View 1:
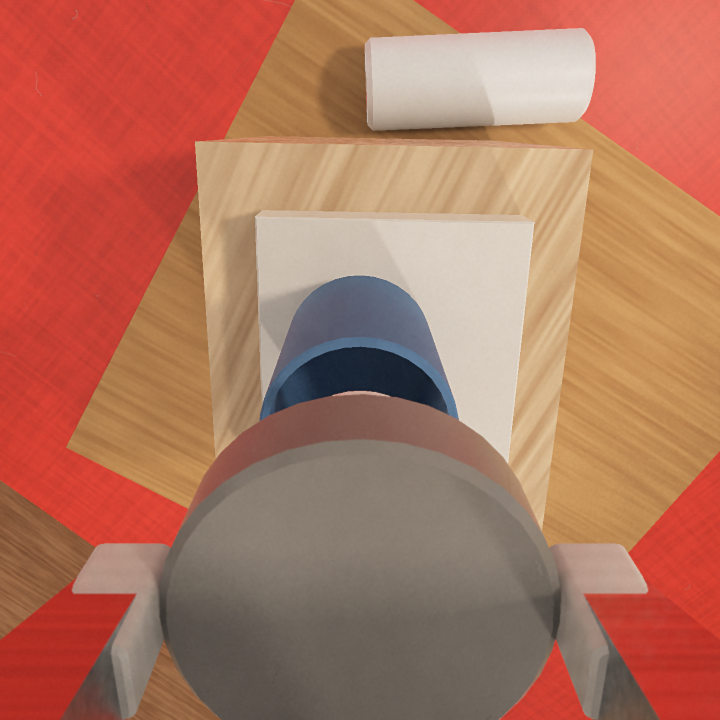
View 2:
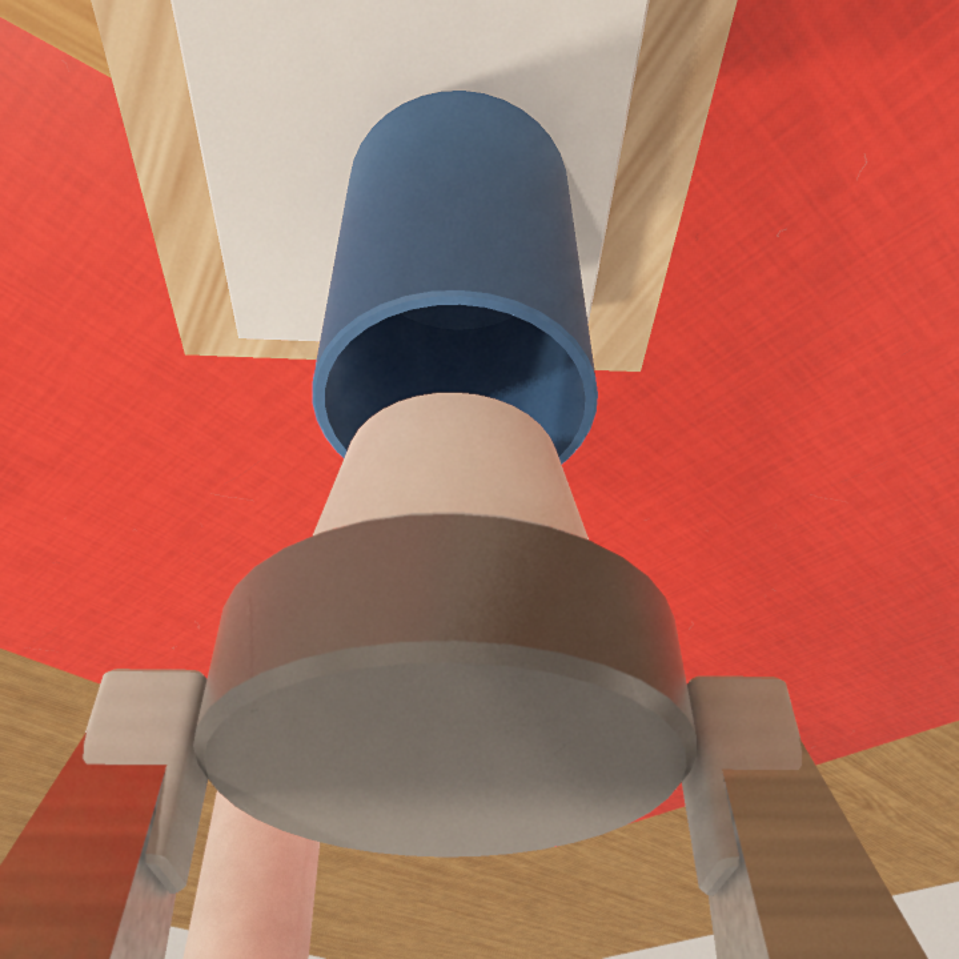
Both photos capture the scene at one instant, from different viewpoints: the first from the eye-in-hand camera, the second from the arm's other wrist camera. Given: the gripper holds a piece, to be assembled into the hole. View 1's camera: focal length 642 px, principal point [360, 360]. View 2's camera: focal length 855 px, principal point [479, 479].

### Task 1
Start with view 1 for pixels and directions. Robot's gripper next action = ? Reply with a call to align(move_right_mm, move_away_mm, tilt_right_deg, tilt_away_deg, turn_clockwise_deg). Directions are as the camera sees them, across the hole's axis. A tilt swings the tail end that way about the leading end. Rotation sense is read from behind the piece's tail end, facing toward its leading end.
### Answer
align(-0.2, 0.0, 0, 0, 0)
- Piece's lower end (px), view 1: [360, 460]
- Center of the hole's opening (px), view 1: [359, 433]
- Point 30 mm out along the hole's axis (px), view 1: [358, 546]
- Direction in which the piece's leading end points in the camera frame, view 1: [0.00, -0.34, 0.94]
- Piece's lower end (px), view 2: [452, 469]
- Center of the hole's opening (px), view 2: [455, 409]
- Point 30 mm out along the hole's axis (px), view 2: [451, 640]
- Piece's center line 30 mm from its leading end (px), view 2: [447, 736]
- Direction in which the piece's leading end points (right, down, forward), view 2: [-0.01, -0.75, 0.66]
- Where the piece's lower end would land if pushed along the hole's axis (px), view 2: [453, 409]
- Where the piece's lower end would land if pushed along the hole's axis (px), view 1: [360, 433]
